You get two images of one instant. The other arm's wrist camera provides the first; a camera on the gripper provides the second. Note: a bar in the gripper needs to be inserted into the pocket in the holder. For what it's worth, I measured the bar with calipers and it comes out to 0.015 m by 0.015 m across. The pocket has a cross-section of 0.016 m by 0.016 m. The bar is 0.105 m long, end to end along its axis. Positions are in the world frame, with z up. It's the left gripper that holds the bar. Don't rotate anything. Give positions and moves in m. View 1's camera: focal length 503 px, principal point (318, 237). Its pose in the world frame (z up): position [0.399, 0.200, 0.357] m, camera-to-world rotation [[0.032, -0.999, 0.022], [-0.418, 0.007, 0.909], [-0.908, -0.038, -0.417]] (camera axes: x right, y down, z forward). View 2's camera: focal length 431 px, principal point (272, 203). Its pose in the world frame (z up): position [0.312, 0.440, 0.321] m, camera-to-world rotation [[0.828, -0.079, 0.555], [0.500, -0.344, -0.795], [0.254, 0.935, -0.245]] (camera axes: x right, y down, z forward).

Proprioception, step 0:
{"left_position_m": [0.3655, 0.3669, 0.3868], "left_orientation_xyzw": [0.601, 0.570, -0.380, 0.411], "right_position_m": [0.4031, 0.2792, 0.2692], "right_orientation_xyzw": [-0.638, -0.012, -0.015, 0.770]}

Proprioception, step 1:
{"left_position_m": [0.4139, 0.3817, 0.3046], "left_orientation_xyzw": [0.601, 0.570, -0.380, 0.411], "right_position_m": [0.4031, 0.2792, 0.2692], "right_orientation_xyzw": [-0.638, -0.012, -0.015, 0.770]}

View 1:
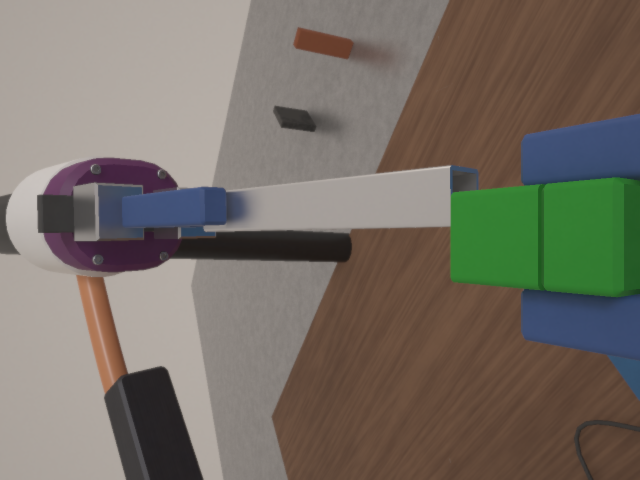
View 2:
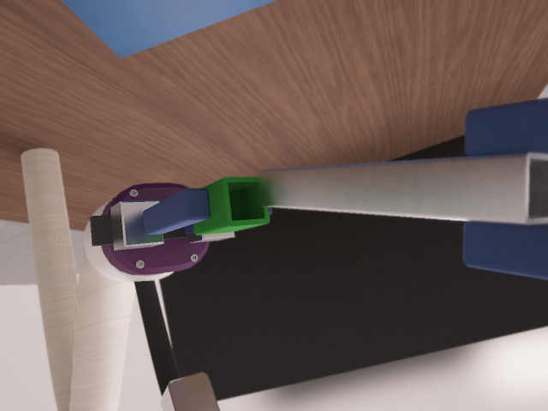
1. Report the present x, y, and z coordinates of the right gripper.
[0.4031, 0.2792, 0.2692]

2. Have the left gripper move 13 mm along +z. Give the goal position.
[0.4139, 0.3817, 0.3176]

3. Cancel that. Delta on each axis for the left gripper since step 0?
[0.0484, 0.0148, -0.0822]
